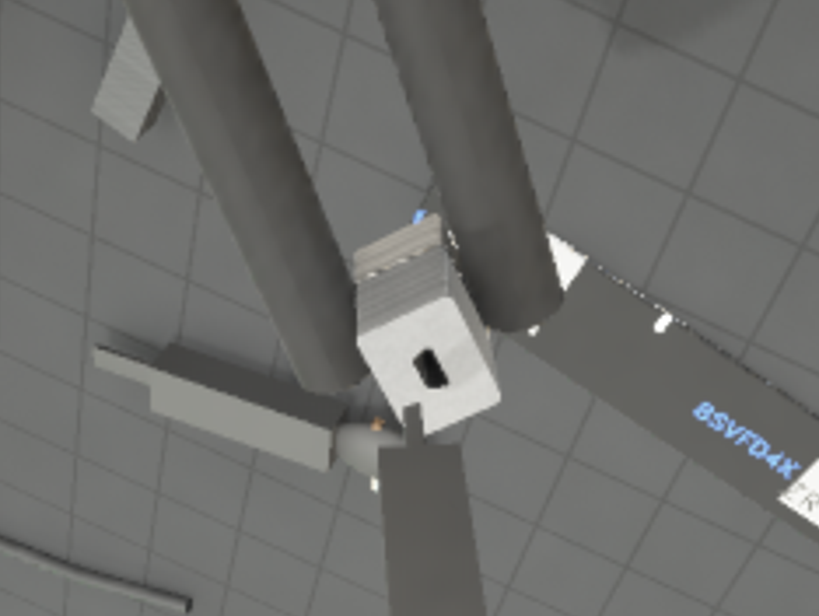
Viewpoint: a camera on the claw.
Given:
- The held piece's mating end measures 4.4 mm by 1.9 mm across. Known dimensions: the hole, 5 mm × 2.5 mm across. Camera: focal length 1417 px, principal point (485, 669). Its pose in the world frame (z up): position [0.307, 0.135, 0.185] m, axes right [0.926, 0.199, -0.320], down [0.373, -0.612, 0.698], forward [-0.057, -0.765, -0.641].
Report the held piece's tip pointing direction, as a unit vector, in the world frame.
[-0.38, -0.18, -0.91]
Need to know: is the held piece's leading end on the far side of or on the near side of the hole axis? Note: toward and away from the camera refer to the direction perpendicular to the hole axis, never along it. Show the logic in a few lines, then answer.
Tip at (412, 419), hole at (430, 370)
Gap along the axis ≈ 4.4 mm
Pushed straight in, it lands at (410, 400)
Its miss has a component of 27.9 px to the far side
Scale that way ≈ 8.43 px/mm
Offset = 27.9 / 8.43 = 3.3 mm
Answer: Far side
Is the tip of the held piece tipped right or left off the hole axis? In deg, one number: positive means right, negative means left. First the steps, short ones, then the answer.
Tip at (412, 419)
30 mm back along its center line: (432, 596)
If it were straight, that would be at (425, 581)
The difference has a component of 5.4 px right
At about 11.15 px/mm, that's 5.4 / 11.15 = 0.5 mm
Its back end leans asin(0.5 / 30) = 1° that way, so its tip points left
Answer: -1
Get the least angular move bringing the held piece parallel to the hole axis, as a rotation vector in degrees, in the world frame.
[-3, -2, 1]
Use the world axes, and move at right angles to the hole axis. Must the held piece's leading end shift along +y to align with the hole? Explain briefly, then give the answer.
Move right ≈ 2.4 mm, along [0.89, 0.23, -0.40]
Move to the far side ≈ -3.3 mm, along [0.31, -0.94, 0.12]
y: 2.4 × 0.23 + -3.3 × -0.94 = 3.7 mm
Answer: Yes
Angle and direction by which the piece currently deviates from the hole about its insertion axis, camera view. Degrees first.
25° clockwise
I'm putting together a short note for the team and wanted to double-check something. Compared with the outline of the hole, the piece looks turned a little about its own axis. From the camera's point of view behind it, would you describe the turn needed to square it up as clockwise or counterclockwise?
Counterclockwise
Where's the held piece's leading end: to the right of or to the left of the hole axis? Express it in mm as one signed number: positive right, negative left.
-2.4
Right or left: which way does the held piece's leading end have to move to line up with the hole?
Right
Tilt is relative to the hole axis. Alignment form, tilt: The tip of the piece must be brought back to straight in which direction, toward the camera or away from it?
The tip must be brought back 3° away from the camera.
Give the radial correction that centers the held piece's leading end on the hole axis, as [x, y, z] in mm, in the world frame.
[1.1, 3.7, -1.4]
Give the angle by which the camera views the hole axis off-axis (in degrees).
27
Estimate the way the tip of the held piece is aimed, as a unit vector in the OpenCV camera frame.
[-0.10, -0.66, 0.74]
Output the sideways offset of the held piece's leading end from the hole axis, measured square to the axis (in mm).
4.1
